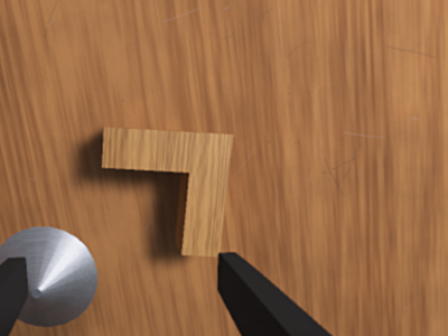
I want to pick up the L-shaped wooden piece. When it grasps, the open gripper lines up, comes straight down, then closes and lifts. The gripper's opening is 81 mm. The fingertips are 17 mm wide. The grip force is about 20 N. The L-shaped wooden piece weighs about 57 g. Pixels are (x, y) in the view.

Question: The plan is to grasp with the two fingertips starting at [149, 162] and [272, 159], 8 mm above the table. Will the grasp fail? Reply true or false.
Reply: true
